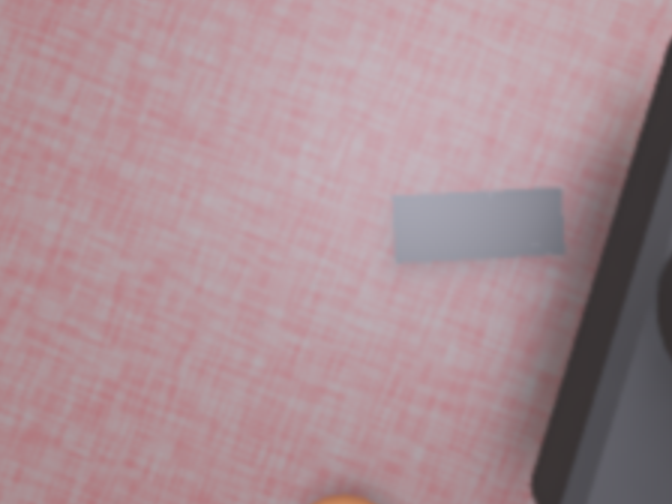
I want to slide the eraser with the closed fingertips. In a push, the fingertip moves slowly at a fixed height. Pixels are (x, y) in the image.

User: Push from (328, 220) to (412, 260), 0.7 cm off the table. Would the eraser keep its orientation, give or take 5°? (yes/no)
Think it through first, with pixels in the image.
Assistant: In the image, it goes mostly right.
The center of mass is at (477, 224).
The push's line passes below the center of mass.
Pushing right, below the center of mass, turns it counterclockwise.
Answer: no
